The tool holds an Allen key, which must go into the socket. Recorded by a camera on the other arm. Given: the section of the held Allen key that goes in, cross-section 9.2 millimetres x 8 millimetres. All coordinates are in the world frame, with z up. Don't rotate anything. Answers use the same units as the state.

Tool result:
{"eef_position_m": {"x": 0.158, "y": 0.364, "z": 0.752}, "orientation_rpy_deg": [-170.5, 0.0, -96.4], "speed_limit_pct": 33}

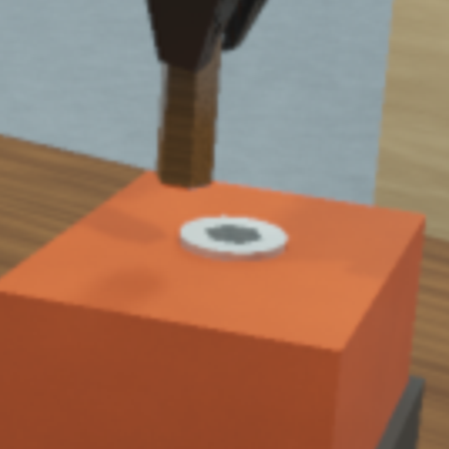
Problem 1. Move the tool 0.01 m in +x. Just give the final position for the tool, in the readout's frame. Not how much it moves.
{"x": 0.168, "y": 0.364, "z": 0.752}
